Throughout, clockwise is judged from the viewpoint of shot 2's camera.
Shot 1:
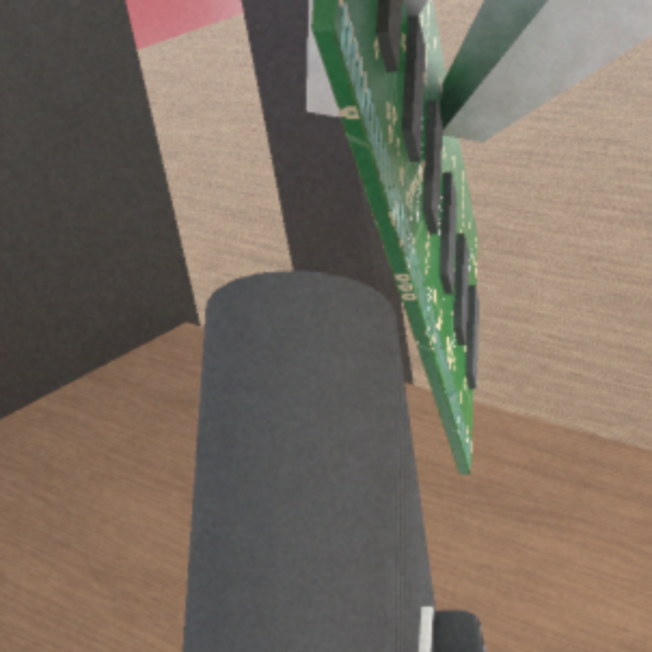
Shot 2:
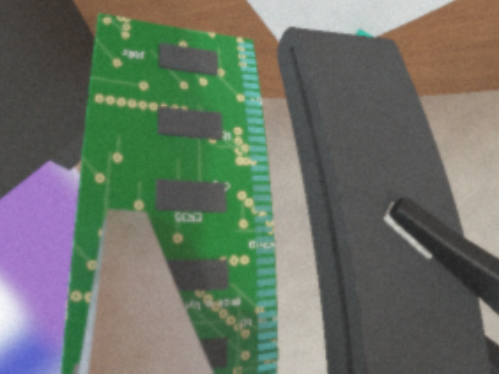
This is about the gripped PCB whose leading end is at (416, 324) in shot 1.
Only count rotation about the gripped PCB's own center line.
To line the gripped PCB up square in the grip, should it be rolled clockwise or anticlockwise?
anticlockwise
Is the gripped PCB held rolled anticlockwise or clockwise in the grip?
clockwise
